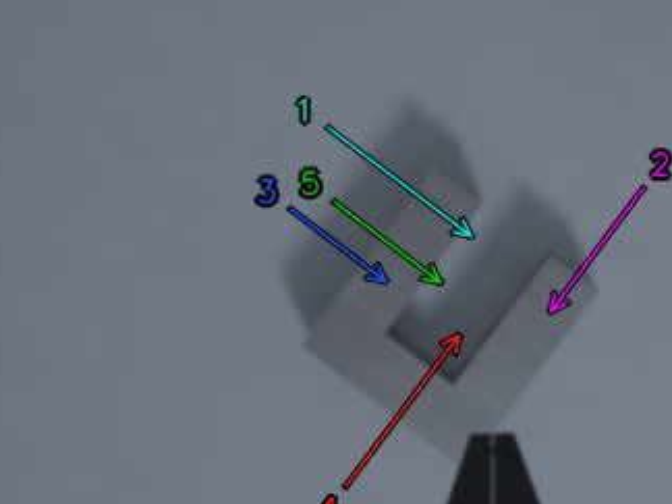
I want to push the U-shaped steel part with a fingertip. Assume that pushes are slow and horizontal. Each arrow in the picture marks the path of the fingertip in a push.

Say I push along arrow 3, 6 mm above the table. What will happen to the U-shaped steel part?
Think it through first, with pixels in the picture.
The push goes from (290, 208) to (385, 281).
In the picture, it goes mostly right.
The center of mass is at (443, 324).
The push's line passes through the center of mass.
Pushing right, through the center of mass, slides it with almost no turn.
Answer: It slides along with almost no turn.
